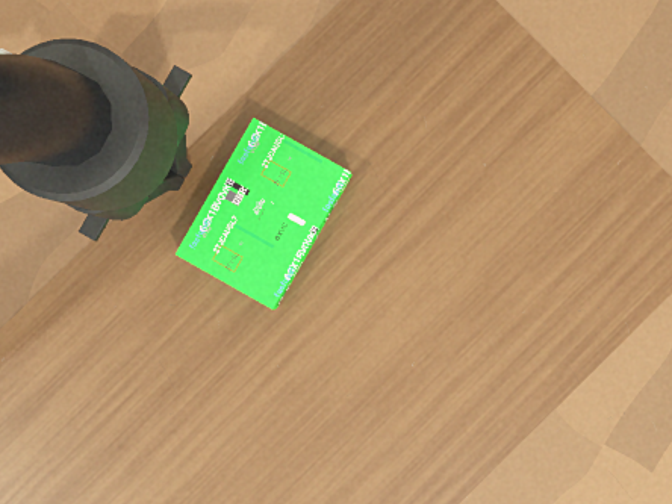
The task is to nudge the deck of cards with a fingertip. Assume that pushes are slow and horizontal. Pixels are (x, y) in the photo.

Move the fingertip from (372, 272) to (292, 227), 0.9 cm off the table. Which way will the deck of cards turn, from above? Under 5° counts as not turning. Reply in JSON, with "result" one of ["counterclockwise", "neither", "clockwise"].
{"result": "neither"}
